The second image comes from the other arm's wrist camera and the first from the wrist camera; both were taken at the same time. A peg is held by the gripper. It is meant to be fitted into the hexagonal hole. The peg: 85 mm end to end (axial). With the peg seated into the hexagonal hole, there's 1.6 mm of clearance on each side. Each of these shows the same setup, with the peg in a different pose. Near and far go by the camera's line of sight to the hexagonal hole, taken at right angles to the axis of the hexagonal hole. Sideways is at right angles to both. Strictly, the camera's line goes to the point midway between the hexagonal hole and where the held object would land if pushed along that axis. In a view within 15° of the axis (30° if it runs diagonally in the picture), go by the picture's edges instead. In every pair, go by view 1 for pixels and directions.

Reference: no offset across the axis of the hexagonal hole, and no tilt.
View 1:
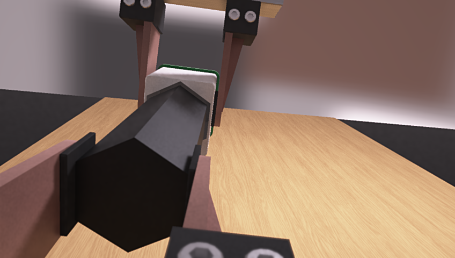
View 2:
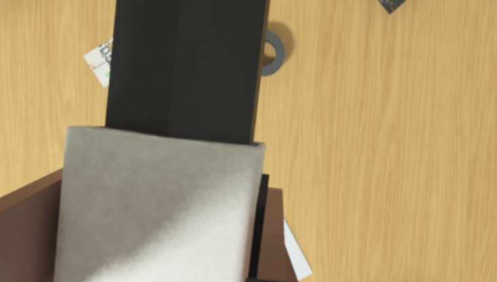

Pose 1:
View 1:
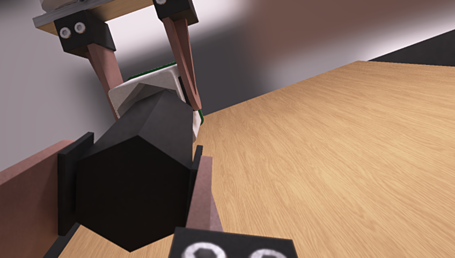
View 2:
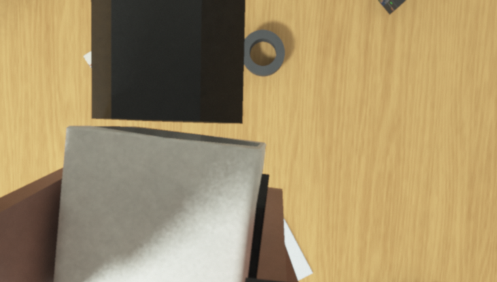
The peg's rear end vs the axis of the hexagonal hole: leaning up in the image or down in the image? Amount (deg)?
Up, 1.5°
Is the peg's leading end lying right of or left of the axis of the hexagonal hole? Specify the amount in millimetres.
Right, 5 mm
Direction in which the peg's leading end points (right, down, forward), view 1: [-0.10, -0.25, 0.96]

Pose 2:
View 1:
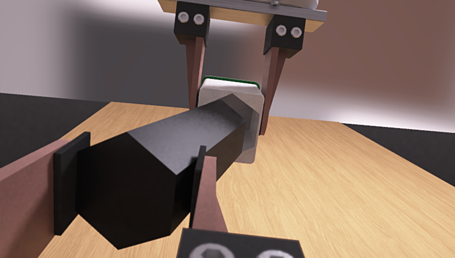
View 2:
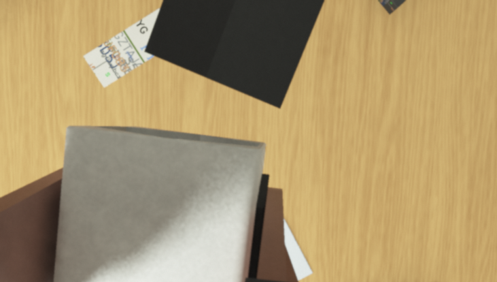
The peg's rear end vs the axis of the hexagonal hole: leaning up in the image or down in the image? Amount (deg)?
Up, 4.5°
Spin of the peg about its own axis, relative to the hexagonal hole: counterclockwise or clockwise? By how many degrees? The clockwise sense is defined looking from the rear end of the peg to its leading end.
0.0°
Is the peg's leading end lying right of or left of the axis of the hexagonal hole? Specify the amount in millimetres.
Left, 6 mm
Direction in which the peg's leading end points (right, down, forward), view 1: [0.25, -0.18, 0.95]

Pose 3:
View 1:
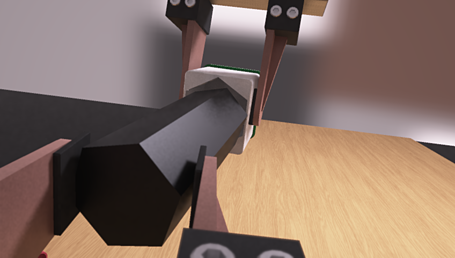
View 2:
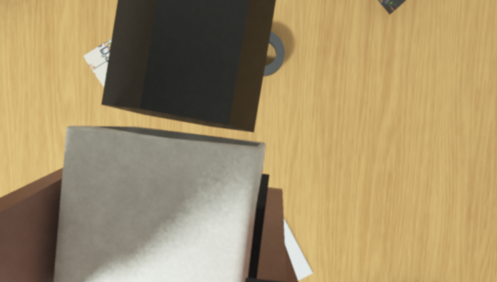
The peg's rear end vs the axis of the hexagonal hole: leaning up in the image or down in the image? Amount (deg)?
Down, 2.9°
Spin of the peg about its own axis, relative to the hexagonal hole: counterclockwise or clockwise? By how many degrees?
Clockwise, 15.1°
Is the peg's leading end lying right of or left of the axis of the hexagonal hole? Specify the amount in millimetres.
Right, 1 mm
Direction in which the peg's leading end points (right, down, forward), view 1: [0.24, -0.27, 0.93]

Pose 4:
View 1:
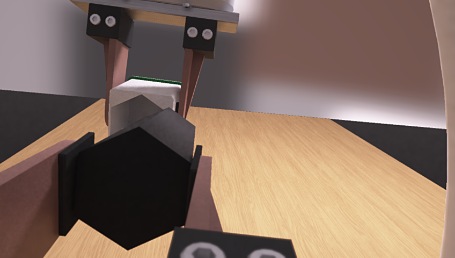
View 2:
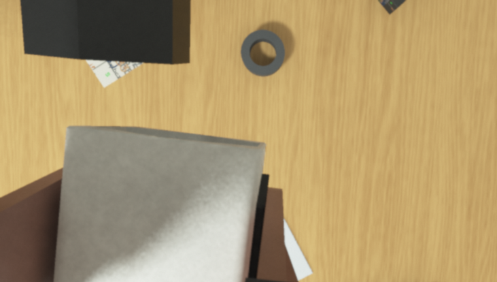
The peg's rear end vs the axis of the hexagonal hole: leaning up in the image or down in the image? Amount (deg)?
Up, 8.8°
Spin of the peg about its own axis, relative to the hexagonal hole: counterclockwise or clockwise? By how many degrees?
0.0°
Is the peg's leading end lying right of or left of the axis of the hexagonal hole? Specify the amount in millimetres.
Right, 16 mm
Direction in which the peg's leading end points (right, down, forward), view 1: [-0.08, -0.12, 0.99]
